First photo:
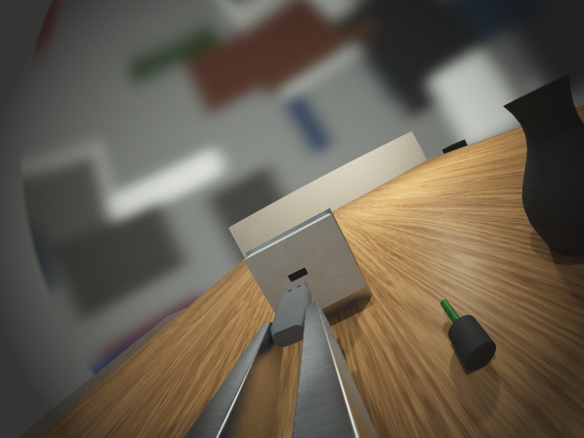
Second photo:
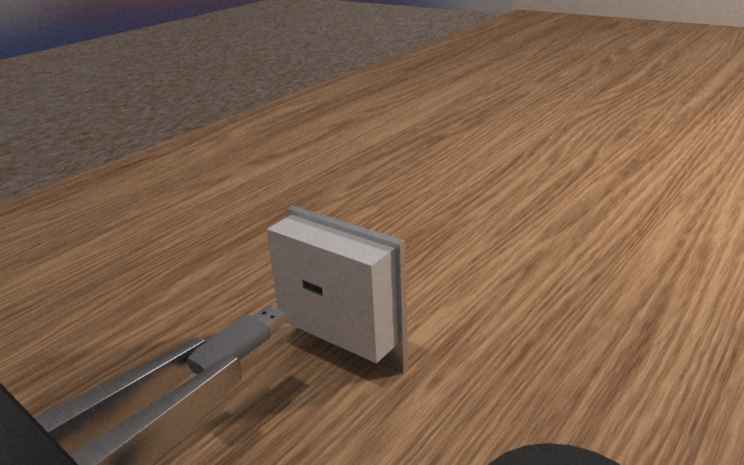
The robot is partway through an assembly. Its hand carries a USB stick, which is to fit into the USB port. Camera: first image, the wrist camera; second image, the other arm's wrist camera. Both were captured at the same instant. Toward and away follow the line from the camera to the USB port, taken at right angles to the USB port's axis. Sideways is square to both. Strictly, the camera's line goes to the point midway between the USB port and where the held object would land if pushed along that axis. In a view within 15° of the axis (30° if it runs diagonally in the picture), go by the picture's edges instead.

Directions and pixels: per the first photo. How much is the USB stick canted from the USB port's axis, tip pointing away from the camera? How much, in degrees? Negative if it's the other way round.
-2.6

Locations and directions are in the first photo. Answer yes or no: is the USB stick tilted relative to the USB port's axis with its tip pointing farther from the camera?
no

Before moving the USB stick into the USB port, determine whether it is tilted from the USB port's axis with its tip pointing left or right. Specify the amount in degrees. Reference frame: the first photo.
right, 1.3°
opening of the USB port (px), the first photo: (297, 274)
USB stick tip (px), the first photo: (297, 287)
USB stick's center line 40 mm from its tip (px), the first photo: (290, 328)
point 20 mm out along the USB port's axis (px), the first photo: (297, 285)
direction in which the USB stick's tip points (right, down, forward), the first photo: [0.08, -0.10, 0.99]
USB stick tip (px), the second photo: (278, 312)
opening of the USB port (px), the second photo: (312, 288)
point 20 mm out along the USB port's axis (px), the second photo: (283, 308)
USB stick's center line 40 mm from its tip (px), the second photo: (207, 361)
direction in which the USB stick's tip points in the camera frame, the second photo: [0.63, -0.42, 0.65]
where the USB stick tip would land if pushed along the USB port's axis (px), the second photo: (312, 288)
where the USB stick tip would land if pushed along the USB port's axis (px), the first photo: (298, 275)

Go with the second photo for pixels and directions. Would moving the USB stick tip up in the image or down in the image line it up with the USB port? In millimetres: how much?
0 mm
